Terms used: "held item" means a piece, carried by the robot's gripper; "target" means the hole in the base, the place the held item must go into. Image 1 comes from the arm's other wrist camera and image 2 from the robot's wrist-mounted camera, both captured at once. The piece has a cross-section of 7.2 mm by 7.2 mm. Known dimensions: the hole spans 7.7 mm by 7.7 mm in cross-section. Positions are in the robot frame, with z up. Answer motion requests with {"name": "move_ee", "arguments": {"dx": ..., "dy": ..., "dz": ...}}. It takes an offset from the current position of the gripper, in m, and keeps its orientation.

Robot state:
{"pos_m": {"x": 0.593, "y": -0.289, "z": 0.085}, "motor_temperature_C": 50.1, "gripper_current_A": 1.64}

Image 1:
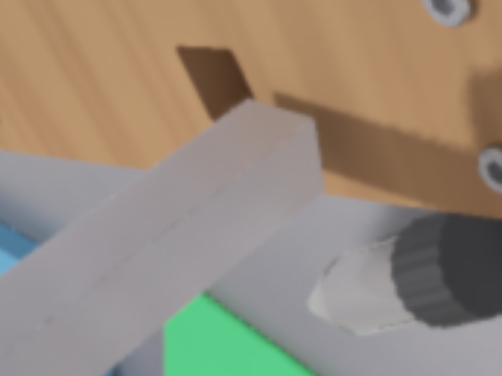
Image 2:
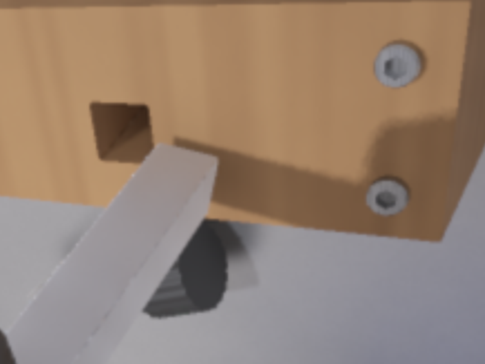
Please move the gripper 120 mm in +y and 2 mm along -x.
{"name": "move_ee", "arguments": {"dx": -0.002, "dy": 0.120, "dz": 0.000}}
